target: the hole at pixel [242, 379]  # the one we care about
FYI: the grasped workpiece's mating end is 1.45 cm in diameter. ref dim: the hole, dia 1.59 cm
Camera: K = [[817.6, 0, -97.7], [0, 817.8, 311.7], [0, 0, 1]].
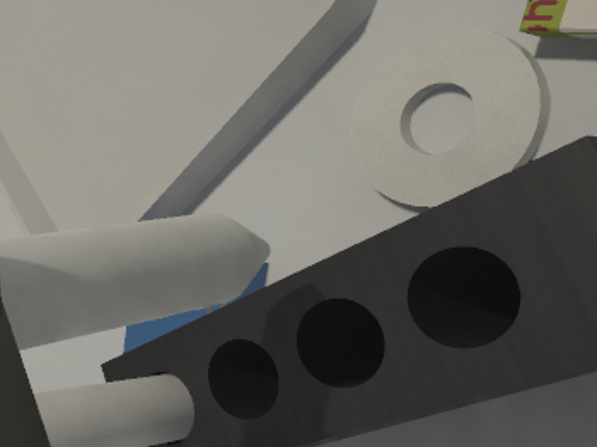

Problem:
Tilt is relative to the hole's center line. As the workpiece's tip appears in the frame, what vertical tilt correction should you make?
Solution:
Tip tilted down
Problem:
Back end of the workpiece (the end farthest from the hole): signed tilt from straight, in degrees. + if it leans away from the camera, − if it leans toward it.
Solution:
-2°
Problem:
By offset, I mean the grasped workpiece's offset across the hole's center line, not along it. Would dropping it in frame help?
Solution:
Yes
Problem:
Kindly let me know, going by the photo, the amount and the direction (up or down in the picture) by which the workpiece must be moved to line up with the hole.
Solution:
Down, 22.8 mm
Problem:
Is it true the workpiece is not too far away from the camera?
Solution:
Yes
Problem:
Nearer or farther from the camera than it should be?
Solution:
nearer
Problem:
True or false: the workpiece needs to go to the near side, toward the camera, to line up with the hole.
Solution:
False
